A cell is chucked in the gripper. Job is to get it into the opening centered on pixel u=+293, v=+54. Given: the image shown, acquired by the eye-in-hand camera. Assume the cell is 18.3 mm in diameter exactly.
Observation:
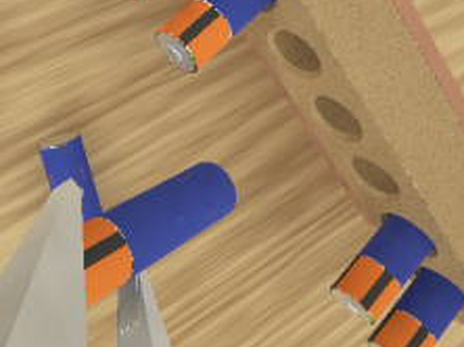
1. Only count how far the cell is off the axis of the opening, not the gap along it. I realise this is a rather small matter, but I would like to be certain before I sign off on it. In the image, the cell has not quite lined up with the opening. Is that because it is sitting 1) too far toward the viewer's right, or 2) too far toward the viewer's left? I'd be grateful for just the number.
1
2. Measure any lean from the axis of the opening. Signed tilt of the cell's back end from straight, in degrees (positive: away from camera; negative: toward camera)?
-32°
